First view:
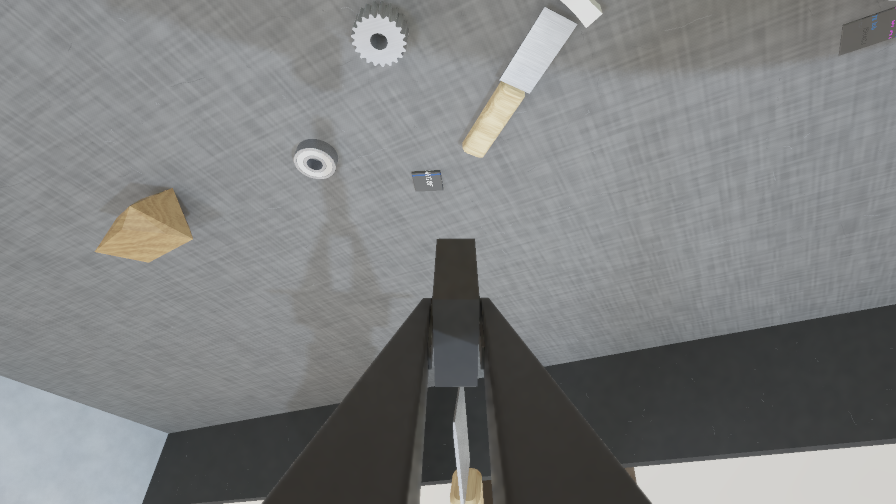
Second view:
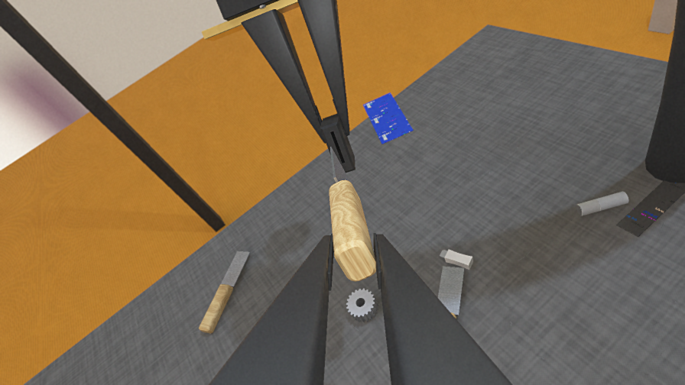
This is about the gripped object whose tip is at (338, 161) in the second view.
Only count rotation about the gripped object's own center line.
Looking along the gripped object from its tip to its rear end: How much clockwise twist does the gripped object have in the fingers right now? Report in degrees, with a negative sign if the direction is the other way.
25

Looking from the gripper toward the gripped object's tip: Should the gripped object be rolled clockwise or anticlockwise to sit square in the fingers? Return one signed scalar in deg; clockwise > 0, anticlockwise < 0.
25
